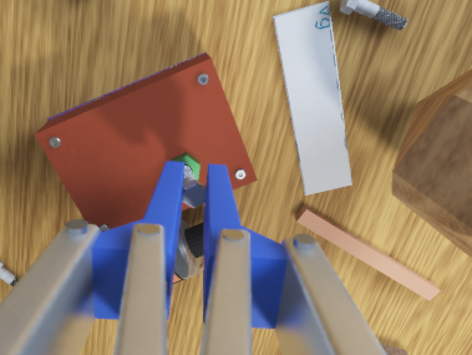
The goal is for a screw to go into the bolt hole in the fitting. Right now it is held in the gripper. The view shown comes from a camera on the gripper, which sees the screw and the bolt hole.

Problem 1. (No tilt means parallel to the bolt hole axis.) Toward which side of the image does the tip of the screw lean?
Left
